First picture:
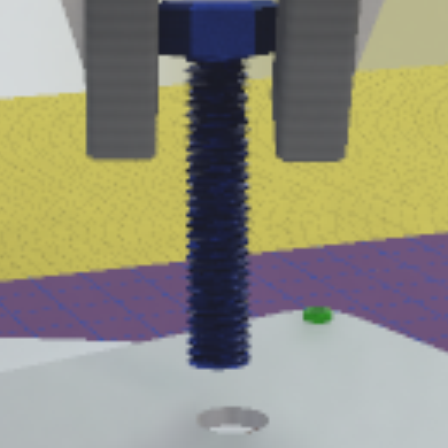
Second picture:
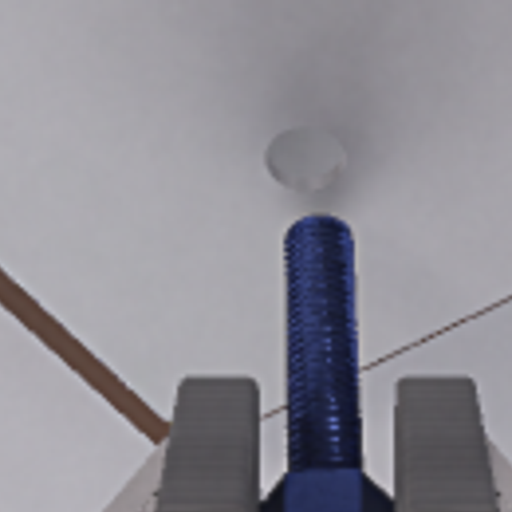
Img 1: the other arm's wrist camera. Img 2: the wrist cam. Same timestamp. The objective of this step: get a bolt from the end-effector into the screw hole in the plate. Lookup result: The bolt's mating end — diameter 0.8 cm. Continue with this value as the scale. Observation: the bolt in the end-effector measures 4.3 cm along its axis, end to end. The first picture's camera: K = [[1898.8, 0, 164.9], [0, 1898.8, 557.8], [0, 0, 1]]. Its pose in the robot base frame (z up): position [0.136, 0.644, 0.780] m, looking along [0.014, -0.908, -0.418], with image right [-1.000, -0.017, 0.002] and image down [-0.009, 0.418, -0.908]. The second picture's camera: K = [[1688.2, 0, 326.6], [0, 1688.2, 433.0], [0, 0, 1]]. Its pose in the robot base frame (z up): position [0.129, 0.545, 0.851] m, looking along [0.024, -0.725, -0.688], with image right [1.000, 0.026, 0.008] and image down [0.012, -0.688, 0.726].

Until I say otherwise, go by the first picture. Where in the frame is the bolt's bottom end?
[218, 363]

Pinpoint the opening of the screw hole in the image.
[232, 419]

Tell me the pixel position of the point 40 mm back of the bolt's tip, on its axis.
[217, 23]

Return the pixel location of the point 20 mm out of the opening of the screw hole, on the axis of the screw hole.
[235, 256]

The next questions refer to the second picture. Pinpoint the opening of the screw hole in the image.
[305, 159]

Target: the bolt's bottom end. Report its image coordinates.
[319, 237]

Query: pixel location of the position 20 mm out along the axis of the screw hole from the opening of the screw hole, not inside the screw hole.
[305, 279]

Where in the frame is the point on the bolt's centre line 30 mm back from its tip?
[324, 453]

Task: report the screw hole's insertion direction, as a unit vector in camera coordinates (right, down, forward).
[-0.01, -0.73, 0.69]

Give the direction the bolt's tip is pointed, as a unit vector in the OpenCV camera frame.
[-0.02, -0.80, 0.60]

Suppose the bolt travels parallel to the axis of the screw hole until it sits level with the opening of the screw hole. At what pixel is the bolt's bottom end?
[318, 211]

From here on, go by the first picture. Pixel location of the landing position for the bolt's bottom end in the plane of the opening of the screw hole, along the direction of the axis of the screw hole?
[217, 398]

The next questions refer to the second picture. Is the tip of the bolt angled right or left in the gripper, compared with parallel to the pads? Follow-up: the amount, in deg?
Left, 1°

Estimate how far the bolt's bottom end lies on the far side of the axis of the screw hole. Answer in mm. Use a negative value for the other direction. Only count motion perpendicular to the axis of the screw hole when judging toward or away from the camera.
7.3

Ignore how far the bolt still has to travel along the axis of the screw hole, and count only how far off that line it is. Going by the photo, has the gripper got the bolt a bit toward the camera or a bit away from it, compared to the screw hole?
A bit away from the camera, 7.3 mm.

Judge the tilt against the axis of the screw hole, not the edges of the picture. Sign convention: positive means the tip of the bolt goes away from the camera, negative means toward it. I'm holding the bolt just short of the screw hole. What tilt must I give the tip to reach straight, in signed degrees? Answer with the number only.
7

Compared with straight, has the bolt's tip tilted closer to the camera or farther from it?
Closer to the camera.

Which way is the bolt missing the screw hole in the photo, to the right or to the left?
It's missing it to the right.

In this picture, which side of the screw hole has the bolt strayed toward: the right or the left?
It has strayed toward the right.
